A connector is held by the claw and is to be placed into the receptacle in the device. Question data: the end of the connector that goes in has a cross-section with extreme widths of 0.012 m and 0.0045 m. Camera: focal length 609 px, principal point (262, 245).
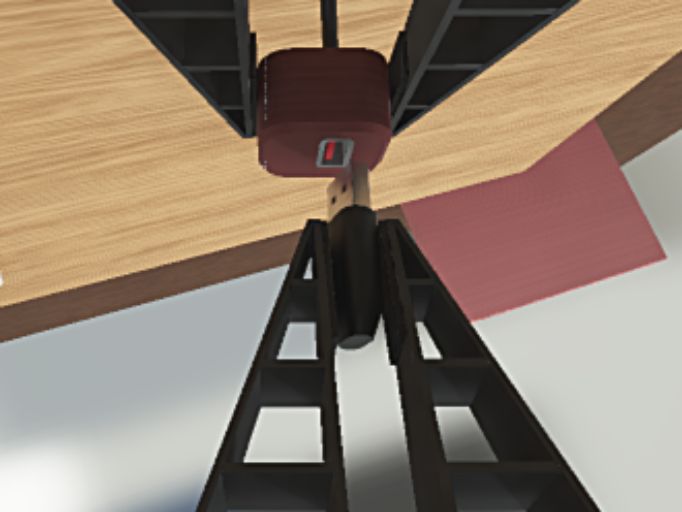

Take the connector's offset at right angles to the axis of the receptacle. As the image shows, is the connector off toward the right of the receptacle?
Yes

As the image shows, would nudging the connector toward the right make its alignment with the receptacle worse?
Yes

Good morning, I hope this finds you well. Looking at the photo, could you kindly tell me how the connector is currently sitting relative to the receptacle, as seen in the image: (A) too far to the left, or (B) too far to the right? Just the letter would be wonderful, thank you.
B

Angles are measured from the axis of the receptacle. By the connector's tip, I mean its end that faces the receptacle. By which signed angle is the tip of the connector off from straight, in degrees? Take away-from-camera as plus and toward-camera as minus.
+13°

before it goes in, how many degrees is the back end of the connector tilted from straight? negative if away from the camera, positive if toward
+13°

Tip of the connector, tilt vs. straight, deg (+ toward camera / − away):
-13°

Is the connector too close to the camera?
No.

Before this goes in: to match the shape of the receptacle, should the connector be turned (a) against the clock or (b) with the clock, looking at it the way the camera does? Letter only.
a

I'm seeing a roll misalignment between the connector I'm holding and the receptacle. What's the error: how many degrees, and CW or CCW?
21° CW

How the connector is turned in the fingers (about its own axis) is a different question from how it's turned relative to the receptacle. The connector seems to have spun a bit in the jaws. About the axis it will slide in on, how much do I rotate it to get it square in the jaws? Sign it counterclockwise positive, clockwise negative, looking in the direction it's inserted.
21°

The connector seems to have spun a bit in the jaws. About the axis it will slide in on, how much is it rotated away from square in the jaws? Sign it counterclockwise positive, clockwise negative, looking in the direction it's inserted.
-21°

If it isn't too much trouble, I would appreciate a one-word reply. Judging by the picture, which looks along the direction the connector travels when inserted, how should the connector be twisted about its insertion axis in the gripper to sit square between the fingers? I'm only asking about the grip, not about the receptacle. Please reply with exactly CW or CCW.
CCW
